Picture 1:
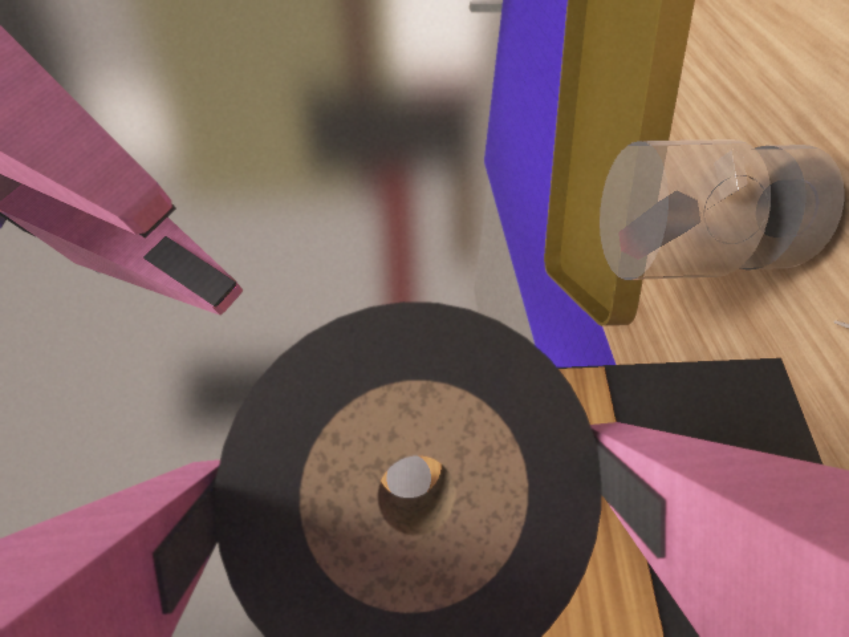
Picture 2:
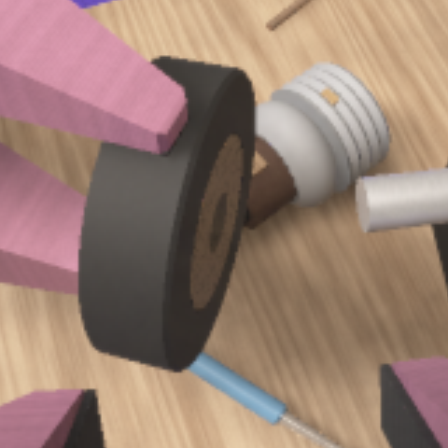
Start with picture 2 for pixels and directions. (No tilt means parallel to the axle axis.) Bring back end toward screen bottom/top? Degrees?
Toward screen bottom, 18°
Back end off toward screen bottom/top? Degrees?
Toward screen top, 18°
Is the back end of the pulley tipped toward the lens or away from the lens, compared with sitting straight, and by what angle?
Away from the lens, 13°
